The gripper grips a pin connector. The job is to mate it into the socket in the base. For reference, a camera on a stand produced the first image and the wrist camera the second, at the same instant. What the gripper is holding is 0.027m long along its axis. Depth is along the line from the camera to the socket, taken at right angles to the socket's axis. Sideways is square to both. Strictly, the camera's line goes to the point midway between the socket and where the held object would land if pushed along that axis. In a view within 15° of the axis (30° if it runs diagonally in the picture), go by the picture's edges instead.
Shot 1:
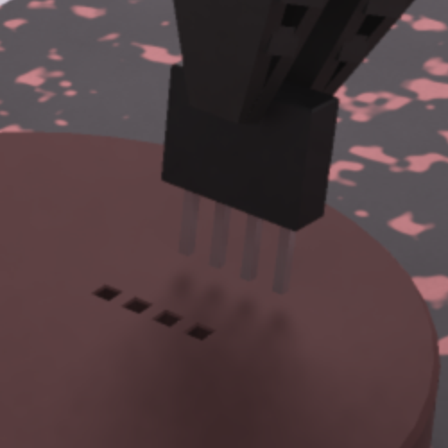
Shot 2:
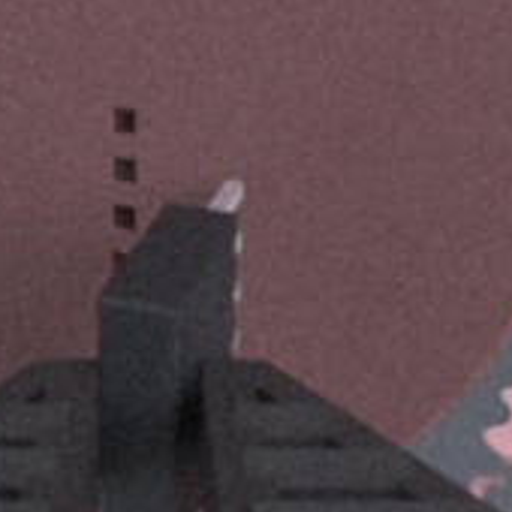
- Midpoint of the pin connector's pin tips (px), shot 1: (232, 271)
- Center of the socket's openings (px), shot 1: (152, 311)
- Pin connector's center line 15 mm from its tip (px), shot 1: (244, 168)
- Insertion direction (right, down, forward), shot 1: [0.06, 0.82, 0.57]
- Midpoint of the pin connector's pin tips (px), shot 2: (232, 263)
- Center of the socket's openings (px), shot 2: (122, 195)
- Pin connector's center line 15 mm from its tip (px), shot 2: (185, 347)
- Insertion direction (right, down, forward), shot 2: [0.39, -0.27, 0.88]
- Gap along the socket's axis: 2 mm
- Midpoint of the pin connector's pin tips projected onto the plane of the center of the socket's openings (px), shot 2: (238, 254)
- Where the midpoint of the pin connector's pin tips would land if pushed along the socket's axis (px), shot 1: (231, 284)
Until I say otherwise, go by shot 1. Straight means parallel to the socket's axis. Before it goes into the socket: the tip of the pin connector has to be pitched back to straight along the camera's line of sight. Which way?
Away from the lens
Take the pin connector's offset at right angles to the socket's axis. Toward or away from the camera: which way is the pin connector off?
Away from the camera
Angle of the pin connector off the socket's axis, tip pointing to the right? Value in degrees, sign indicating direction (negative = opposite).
-3
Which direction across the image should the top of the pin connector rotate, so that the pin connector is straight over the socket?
Left
